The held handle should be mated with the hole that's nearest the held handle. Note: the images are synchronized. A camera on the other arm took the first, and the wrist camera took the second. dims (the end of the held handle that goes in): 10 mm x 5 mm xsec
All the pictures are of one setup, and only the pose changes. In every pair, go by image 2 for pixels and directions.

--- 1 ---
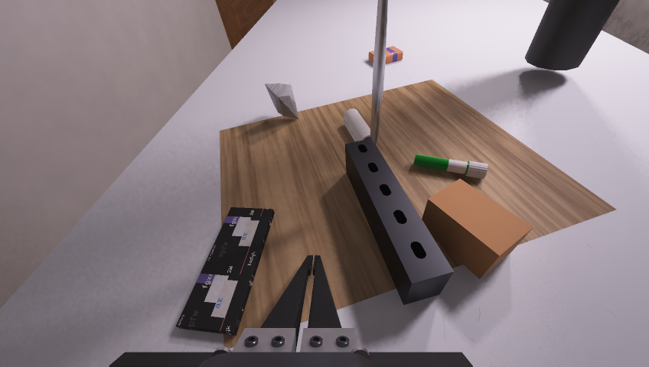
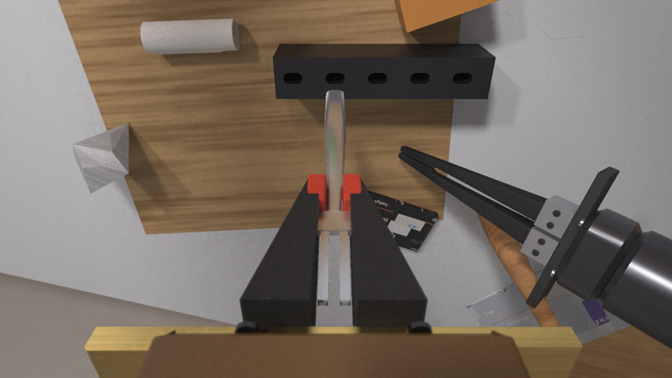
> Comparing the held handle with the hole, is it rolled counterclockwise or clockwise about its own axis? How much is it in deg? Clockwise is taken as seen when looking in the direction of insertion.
0°

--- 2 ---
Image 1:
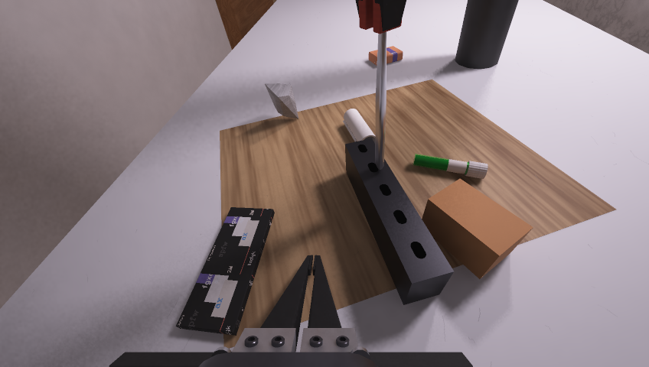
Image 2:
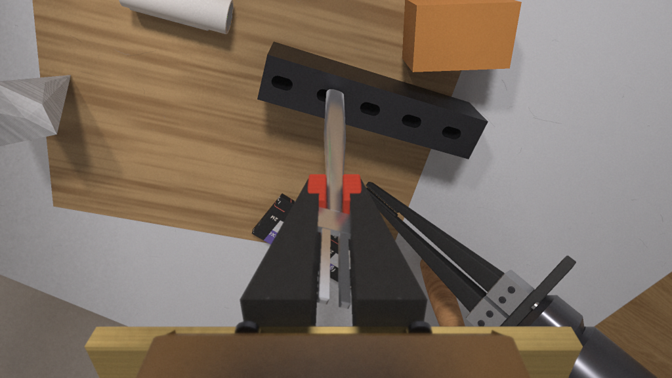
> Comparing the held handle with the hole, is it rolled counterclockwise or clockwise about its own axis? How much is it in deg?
1° counterclockwise

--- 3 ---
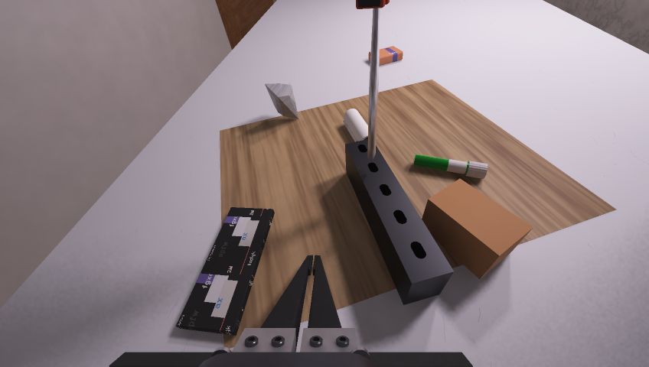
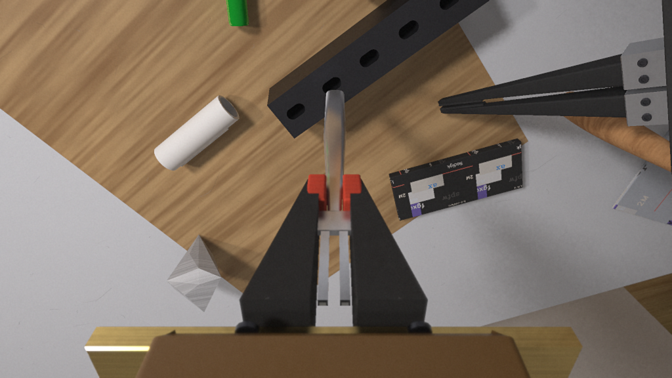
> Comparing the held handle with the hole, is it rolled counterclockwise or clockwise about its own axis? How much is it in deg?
35° clockwise

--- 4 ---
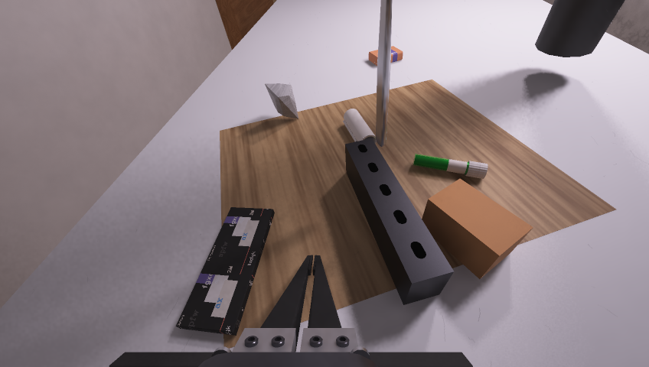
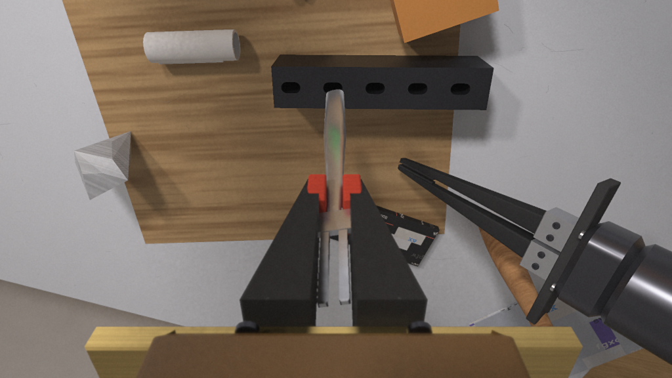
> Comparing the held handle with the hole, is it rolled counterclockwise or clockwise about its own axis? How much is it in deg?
10° counterclockwise
